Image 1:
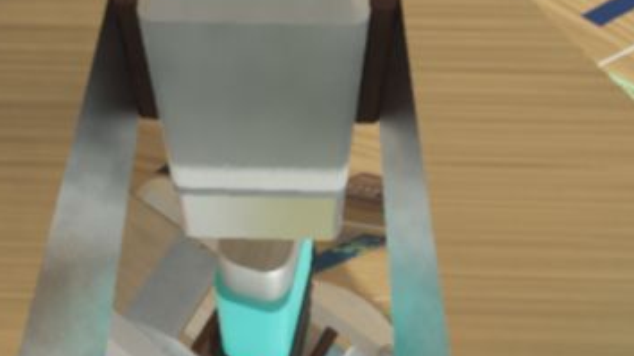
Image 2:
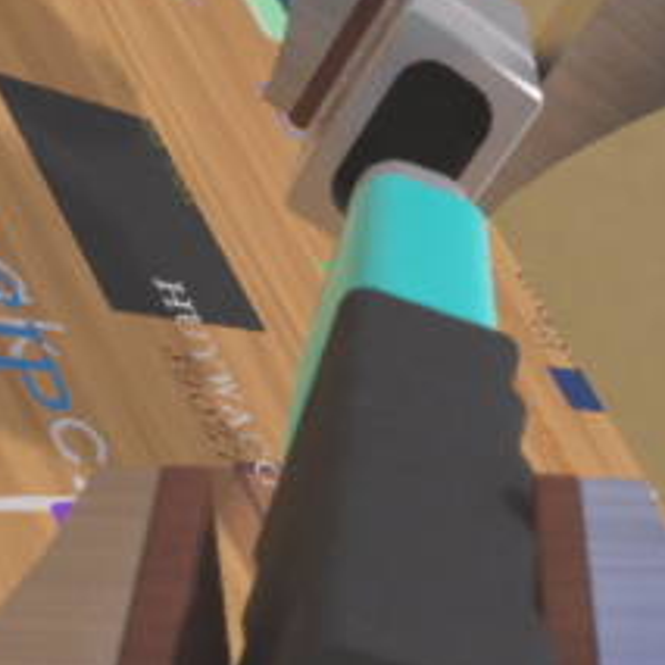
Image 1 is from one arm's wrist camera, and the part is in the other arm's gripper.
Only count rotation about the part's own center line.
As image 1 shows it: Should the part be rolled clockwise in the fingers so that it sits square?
yes
